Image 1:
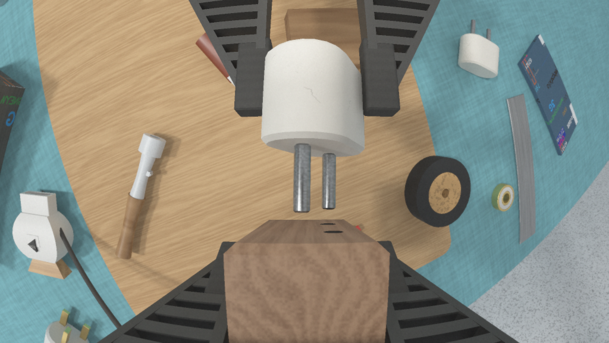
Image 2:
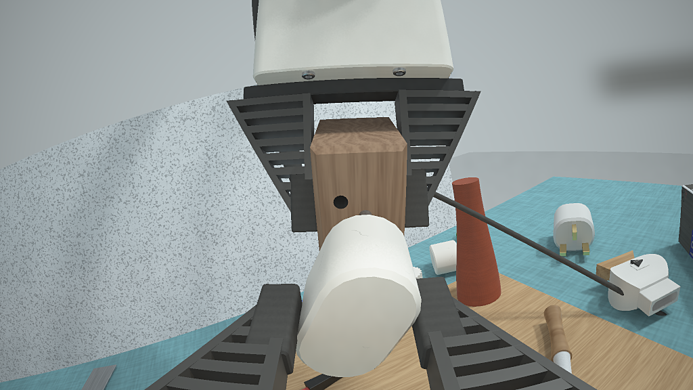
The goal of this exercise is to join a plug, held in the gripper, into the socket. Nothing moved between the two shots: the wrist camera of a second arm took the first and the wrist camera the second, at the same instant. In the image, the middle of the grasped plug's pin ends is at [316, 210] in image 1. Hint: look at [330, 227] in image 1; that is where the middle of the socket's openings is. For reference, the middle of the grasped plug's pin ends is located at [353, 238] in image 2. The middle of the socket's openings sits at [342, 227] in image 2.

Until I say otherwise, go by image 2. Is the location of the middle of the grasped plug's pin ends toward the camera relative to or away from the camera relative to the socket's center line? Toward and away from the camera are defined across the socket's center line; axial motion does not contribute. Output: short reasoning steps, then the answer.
Image 2: tip at [353, 238], socket at [342, 227]
Image 1: tip at [316, 210], socket at [330, 227]
Let g be the gap along the axis, d the offset away from image 2's camera, and s the offset to the right in image 2
s ≈ 3.8 mm
In image 2 it looks 3.8 mm out along the axis: 0.49 g + 0.87 d - 0.03 s = 3.8
In image 1 it looks 4.8 mm out along the axis: 0.99 g + 0.11 d - 0.01 s = 4.8
Solving: g = 4.7 mm, d = 1.9 mm
Answer: Away
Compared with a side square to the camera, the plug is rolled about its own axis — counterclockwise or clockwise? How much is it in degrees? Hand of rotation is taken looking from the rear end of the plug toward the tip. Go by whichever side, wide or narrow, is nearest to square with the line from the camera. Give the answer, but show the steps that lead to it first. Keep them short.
Across its tip, its midline runs from [347, 236] to [359, 240]
Square to the camera, that would run from [347, 238] to [359, 238]
So it's rolled about 24° clockwise
Answer: Clockwise, 24 deg
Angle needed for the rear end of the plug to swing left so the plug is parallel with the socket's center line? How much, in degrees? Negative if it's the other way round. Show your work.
Tip at [353, 238]
30 mm back along its center line: [354, 298]
If it were straight, that would be at [356, 298]
The difference has a component of 2.3 px left
At about 3.87 px/mm, that's 2.3 / 3.87 = 0.6 mm
Its rear end leans asin(0.6 / 30) = 1° that way, so its tip points right
Answer: -1
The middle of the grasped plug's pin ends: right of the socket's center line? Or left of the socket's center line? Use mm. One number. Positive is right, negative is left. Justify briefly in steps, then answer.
Tip at [353, 238], socket at [342, 227]
Gap along the axis ≈ 4.6 mm
Pushed straight in, it lands at [353, 231]
Its miss has a component of 11.1 px right
Scale that way ≈ 2.9 px/mm
Offset = 11.1 / 2.9 = 3.8 mm
Answer: 3.8
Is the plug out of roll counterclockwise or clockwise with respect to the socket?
Clockwise
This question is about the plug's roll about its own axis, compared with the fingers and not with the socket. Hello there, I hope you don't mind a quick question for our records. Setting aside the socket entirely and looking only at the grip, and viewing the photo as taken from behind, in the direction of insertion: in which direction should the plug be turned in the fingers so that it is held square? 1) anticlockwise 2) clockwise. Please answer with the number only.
1
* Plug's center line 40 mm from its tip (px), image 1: [317, 75]
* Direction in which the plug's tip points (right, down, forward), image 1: [-0.01, 1.00, -0.08]
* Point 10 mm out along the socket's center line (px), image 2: [342, 242]
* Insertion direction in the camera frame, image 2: [-0.01, -0.41, 0.91]
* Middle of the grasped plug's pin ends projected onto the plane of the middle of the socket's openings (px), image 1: [316, 226]
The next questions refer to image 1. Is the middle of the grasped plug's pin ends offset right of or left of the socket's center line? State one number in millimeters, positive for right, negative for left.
-3.9
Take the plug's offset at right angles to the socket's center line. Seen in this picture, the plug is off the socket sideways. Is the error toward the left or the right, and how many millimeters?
Toward the left, 3.9 mm
